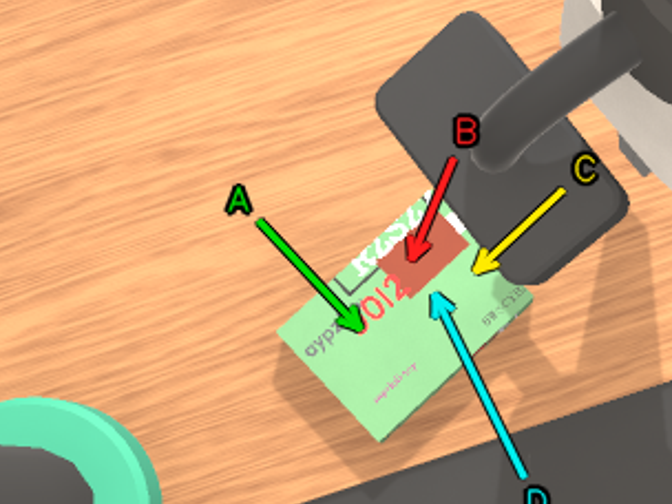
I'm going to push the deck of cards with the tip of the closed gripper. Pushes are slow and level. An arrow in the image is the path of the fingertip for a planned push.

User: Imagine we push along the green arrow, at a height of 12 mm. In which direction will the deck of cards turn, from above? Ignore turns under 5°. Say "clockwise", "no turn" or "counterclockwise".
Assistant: counterclockwise
